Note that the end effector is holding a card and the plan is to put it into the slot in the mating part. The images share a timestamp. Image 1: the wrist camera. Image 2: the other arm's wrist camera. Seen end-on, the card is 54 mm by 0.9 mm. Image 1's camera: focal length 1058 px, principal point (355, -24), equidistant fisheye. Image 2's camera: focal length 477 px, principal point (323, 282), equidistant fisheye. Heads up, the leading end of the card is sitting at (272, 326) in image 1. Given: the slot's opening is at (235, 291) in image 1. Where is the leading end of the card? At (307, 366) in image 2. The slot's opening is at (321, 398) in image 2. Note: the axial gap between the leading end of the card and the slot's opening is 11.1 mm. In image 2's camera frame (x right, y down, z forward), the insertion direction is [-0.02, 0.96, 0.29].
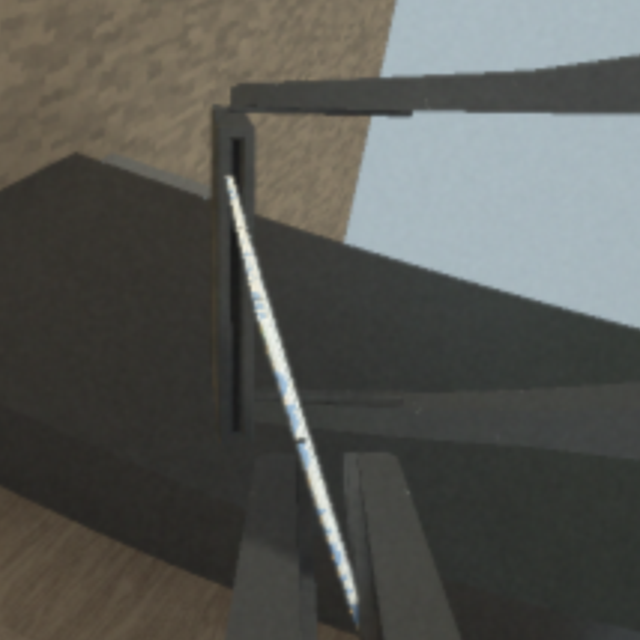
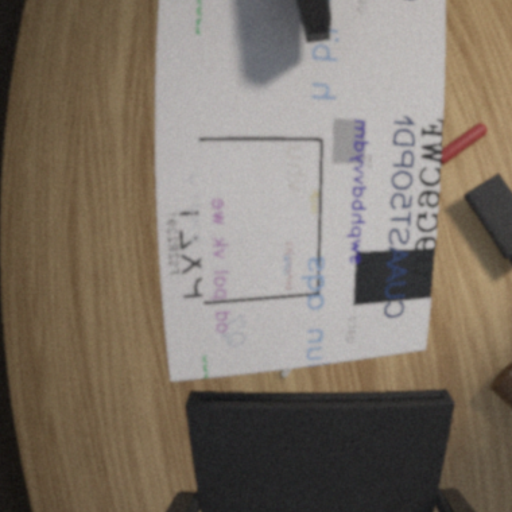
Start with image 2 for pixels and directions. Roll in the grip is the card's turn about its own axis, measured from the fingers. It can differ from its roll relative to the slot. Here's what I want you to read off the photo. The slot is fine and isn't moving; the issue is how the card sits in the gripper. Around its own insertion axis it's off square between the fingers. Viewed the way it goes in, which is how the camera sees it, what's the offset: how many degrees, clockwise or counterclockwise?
16 degrees counterclockwise

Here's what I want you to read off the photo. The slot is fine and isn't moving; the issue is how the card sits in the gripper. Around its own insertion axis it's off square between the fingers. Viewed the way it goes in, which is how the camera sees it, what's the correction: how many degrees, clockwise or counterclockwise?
16 degrees clockwise

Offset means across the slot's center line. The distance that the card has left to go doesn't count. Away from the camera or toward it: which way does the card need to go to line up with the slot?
away

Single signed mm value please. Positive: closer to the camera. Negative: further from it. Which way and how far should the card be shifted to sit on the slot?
-6

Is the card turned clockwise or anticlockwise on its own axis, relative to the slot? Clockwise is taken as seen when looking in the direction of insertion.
anticlockwise

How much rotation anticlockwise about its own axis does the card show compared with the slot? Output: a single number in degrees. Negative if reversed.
16

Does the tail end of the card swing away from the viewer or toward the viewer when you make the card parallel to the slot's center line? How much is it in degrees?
0 degrees
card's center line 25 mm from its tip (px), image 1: (285, 373)
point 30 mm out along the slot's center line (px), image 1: (245, 340)
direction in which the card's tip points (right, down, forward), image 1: [-0.15, 0.04, 0.99]
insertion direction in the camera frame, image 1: [-0.16, 0.04, 0.99]
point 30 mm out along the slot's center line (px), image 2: (324, 267)
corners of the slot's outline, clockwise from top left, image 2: (201, 395), (437, 393), (439, 397), (200, 399)
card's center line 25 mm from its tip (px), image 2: (309, 242)
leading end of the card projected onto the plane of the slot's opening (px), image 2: (306, 412)
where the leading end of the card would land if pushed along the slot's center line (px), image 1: (267, 309)
